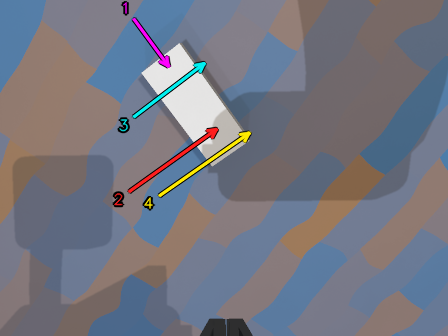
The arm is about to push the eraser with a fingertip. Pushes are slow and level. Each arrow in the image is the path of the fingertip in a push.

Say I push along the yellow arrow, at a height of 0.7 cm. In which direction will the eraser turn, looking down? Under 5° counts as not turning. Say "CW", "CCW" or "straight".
CCW
